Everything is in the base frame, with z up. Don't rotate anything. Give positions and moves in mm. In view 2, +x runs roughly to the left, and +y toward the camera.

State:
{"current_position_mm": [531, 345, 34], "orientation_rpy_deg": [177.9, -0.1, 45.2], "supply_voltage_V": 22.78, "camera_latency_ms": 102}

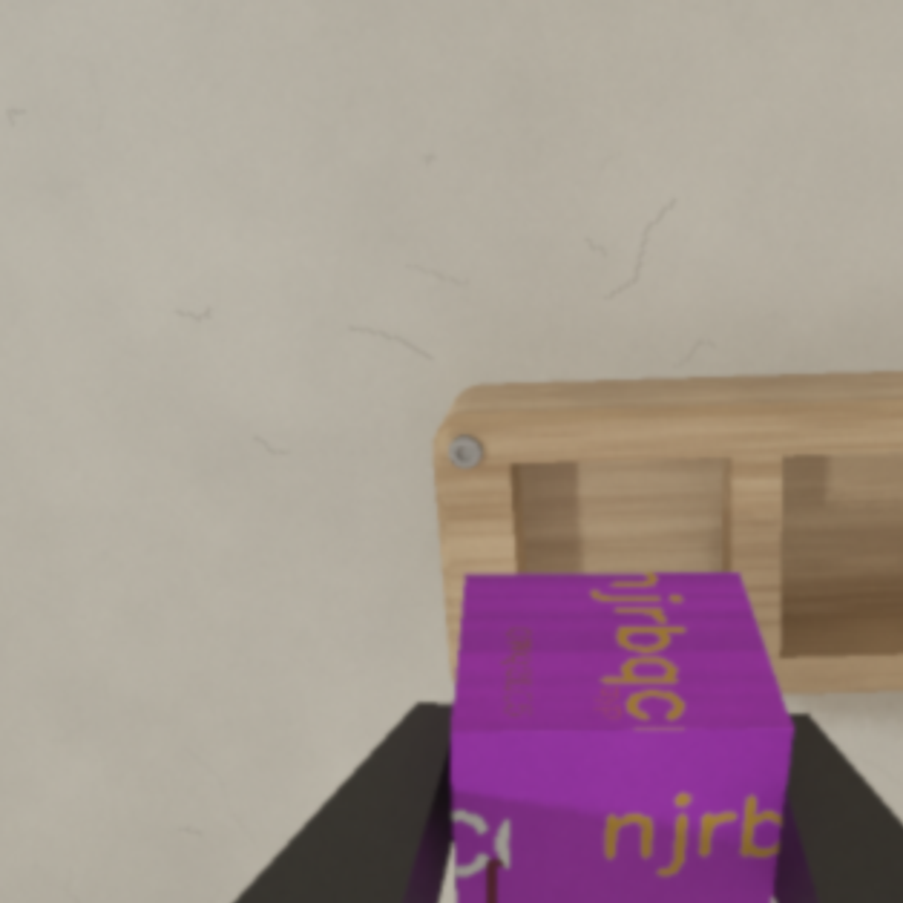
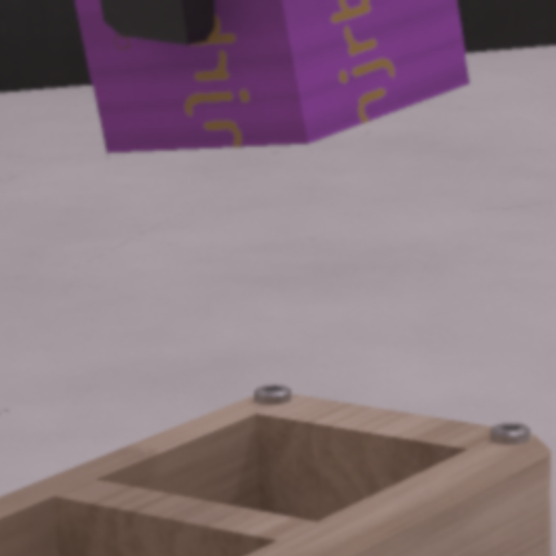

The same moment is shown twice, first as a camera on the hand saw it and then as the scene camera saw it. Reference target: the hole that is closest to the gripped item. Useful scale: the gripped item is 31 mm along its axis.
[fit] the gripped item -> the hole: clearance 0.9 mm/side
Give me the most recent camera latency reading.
102 ms
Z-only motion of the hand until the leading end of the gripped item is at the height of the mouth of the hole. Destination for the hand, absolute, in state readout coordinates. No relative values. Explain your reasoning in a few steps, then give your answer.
Now at [531, 345, 34]
Move by [0, 0, -44]
x: 531 + 0 = 531
y: 345 + 0 = 345
z: 34 - 44 = -10
So: [531, 345, -10]
